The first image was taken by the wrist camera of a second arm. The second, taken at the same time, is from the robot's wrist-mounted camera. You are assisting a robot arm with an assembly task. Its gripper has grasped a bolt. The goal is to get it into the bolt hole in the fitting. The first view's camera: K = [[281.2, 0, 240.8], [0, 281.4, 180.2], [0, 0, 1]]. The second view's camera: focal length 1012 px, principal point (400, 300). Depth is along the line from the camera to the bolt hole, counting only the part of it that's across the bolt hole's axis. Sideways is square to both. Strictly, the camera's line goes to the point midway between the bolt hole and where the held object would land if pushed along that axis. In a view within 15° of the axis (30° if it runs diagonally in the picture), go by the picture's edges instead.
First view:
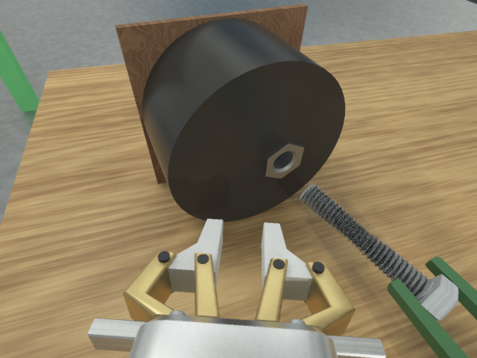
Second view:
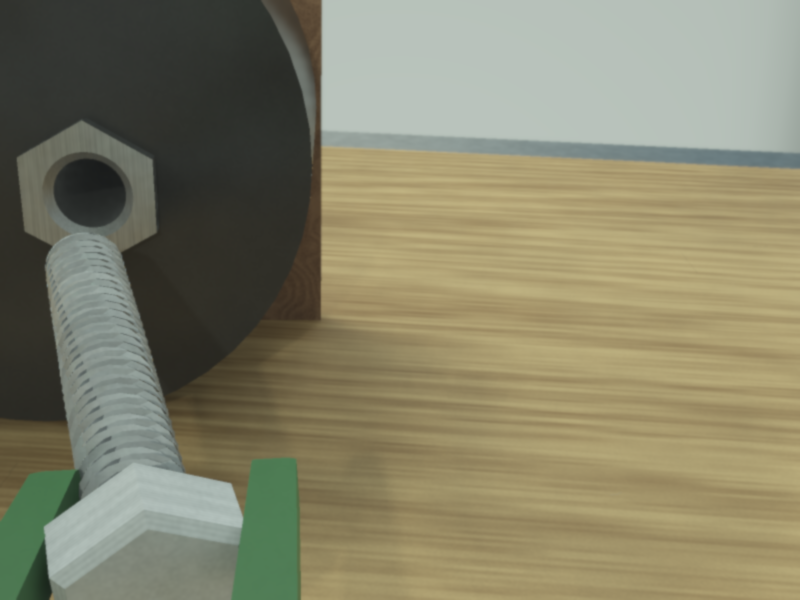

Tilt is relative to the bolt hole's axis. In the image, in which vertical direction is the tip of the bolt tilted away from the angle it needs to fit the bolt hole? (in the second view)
Up
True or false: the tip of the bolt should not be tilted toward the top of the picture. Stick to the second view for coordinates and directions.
True
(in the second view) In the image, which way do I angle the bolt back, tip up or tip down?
Tip down
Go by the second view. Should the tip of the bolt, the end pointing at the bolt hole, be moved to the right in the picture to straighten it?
Yes
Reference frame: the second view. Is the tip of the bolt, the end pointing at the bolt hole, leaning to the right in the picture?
No
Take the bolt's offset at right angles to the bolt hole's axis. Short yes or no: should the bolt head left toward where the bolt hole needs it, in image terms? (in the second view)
Yes
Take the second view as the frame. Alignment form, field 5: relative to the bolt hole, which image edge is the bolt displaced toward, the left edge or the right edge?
Right edge
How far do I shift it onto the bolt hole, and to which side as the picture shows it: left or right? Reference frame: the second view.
3.8 mm to the left
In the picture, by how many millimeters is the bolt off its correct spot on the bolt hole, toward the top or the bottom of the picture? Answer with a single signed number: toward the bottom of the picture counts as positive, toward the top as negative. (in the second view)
+8.0 mm
